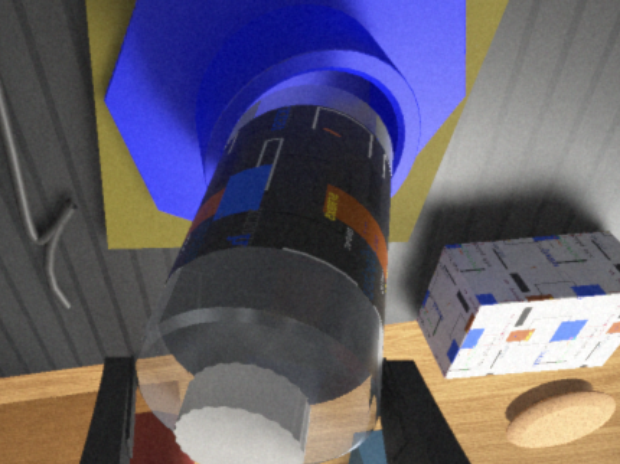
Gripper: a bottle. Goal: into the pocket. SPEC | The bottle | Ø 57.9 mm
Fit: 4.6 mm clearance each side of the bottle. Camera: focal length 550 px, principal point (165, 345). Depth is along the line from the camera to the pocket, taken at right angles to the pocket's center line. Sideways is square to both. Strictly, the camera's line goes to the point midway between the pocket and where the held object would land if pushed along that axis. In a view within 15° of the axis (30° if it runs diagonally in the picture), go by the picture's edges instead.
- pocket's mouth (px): (310, 162)
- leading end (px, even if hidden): (305, 164)
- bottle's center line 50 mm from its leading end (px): (285, 249)
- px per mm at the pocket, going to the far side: 2.2
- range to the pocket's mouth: 23.2 cm
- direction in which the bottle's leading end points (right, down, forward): [0.29, -0.72, 0.63]
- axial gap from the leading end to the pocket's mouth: 14.5 mm
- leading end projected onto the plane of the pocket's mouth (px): (297, 143)
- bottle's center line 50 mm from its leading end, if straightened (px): (341, 253)
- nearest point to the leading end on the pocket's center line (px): (318, 182)
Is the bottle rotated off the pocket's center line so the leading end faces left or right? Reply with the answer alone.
right
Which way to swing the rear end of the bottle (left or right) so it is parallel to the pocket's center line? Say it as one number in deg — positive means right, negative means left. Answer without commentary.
17
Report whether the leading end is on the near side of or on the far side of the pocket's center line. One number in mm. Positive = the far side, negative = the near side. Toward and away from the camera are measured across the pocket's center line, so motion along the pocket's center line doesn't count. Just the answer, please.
-9.8
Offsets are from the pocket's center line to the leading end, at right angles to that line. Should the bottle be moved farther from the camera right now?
Yes
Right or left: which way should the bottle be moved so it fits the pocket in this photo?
right
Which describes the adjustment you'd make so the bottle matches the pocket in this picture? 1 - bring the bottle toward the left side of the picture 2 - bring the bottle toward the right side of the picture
2
